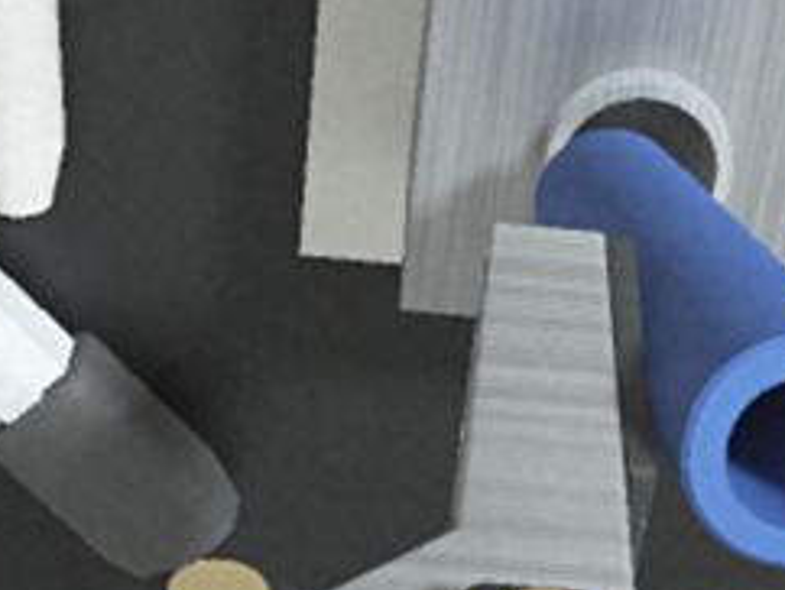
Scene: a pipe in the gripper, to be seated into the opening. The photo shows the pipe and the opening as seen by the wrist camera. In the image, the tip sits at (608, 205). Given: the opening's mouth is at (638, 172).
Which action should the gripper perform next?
Swing the pipe's rear end 7° to the left and 15° away from the viewer, pivoting on its tip. Shift the pipe 2.9 mm to the right and 2.2 mm away from the viewer. Then slide it straight in.
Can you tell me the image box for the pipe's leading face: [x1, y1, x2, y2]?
[533, 129, 683, 280]
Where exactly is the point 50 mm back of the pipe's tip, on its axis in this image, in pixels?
(717, 343)
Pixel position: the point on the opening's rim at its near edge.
(628, 99)
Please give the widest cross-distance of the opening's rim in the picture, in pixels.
161 px
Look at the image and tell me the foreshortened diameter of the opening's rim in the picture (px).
144 px
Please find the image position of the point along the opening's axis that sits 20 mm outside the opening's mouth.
(654, 279)
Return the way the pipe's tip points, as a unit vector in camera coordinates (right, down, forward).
[-0.03, -0.34, 0.94]
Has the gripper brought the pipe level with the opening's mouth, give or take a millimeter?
no
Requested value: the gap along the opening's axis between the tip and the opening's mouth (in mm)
10.0 mm
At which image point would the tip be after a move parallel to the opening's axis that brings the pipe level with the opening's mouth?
(602, 155)
